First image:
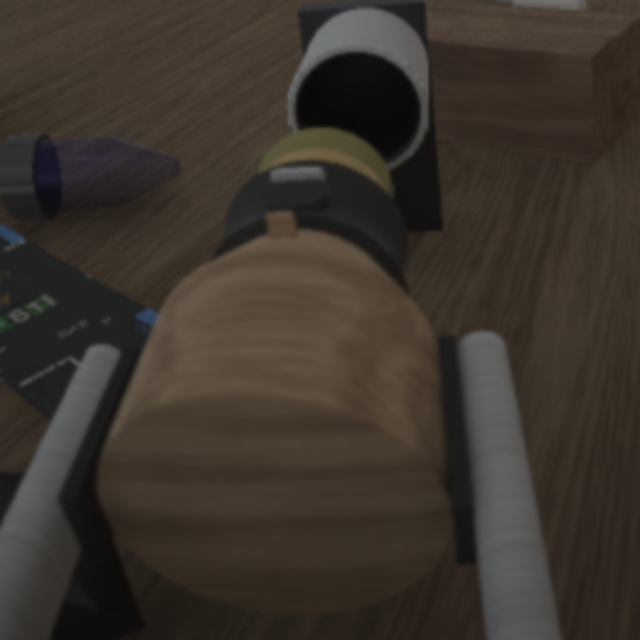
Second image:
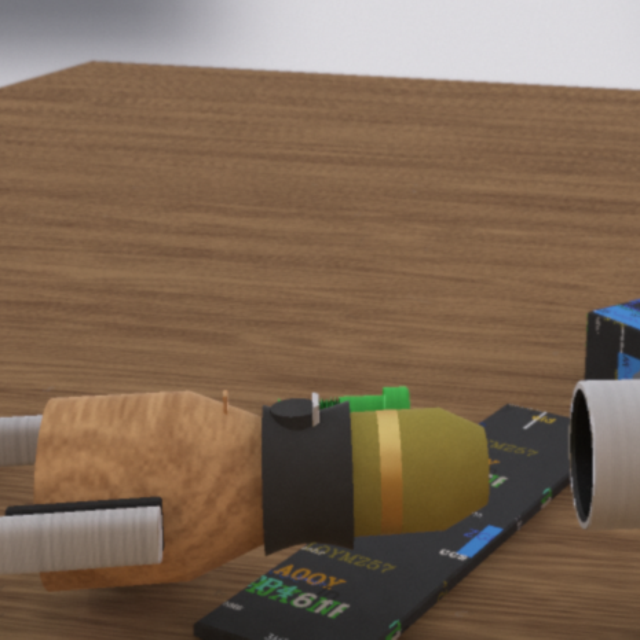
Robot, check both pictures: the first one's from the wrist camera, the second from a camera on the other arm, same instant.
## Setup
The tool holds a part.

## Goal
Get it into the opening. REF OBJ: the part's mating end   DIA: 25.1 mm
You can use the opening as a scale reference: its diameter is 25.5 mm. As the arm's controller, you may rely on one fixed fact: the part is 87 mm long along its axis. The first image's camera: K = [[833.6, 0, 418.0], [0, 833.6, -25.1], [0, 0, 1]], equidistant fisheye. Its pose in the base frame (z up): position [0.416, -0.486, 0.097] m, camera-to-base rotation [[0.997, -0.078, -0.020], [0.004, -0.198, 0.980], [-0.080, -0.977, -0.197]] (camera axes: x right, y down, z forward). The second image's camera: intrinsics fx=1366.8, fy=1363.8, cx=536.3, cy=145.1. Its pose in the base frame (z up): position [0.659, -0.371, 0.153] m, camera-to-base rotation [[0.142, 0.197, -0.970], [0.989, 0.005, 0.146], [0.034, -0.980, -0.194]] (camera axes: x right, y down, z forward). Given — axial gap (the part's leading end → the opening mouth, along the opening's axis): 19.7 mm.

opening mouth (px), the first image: [357, 112]
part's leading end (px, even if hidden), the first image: [327, 168]
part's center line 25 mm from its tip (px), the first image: [316, 233]
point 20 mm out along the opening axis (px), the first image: [349, 149]
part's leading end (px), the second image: [484, 465]
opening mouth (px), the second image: [581, 455]
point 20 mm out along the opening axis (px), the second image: [485, 457]
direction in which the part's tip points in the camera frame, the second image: [0.99, -0.02, 0.17]
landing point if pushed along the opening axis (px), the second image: [576, 462]
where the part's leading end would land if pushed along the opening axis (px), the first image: [337, 130]

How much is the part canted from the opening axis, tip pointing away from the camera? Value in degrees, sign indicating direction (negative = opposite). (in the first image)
-0.8

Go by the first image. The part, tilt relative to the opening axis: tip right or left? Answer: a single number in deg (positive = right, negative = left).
-2.0

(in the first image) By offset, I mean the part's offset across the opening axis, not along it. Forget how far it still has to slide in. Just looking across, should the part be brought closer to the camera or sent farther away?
closer
